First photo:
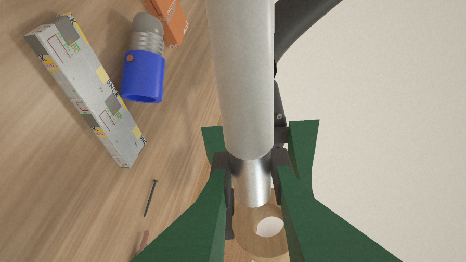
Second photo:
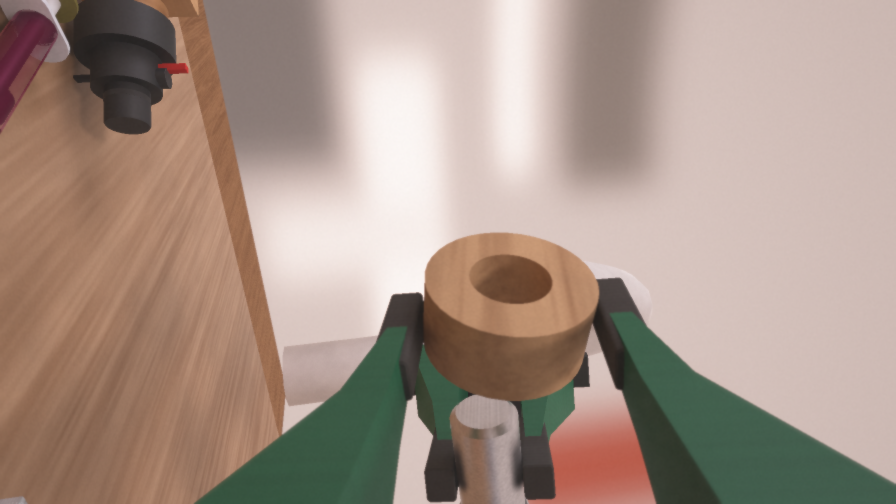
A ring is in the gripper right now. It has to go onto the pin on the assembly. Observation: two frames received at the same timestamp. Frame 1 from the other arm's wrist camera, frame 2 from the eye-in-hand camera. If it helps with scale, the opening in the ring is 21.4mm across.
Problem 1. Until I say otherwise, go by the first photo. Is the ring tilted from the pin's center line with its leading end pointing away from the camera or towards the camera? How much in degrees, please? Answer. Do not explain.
13° towards

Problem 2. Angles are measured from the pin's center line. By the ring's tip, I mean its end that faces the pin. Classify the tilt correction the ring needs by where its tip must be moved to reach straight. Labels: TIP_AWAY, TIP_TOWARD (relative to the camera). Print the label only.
TIP_AWAY

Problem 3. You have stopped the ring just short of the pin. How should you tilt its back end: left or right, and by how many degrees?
Left, 9°

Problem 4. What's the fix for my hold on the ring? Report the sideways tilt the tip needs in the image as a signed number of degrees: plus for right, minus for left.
9°

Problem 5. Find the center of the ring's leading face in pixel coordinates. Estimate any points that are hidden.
(266, 219)

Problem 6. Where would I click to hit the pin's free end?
(252, 195)

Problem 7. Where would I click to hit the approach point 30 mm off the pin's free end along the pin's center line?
(254, 225)

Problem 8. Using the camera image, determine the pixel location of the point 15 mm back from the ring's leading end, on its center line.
(270, 228)

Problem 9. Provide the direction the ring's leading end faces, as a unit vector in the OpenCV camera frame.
[-0.26, -0.61, -0.75]

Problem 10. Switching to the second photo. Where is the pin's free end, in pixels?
(483, 410)

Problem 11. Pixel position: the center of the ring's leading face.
(502, 339)

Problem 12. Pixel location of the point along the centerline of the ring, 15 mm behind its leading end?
(508, 297)

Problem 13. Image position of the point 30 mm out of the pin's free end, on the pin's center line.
(473, 321)

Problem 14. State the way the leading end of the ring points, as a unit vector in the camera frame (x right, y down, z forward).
[-0.03, 0.82, 0.57]

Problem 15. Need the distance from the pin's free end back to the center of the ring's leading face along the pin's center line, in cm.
2.36

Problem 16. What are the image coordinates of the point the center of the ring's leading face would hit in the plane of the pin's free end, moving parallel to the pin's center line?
(508, 408)

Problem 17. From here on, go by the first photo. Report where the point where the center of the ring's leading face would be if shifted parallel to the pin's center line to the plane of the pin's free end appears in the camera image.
(266, 194)
